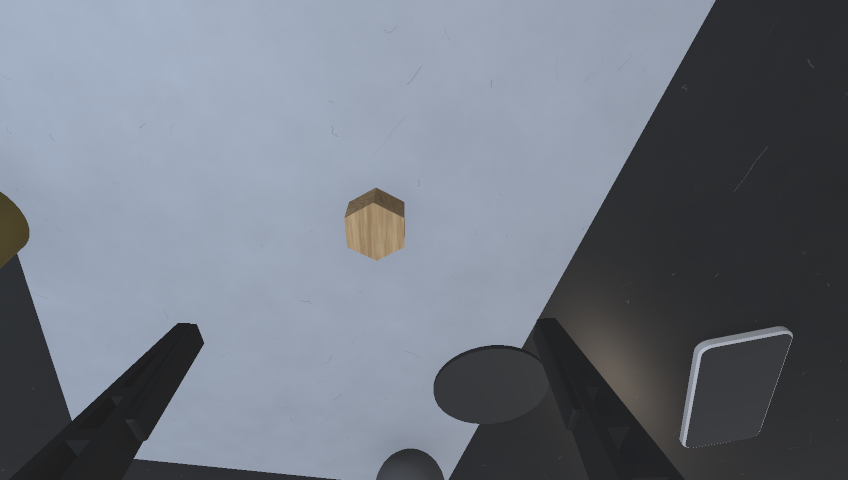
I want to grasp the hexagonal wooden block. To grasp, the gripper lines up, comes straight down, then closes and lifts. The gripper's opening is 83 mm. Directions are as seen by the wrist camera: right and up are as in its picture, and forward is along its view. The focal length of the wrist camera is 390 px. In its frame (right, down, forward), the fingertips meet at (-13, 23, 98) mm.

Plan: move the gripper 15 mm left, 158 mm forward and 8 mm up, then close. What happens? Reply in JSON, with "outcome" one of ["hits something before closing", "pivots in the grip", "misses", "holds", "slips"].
{"outcome": "misses"}

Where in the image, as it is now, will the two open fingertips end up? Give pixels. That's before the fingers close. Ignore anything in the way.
(316, 262) and (443, 261)

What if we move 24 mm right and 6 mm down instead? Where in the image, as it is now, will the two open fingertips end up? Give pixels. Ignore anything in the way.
(298, 356) and (628, 351)

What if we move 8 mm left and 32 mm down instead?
(169, 463) and (503, 454)
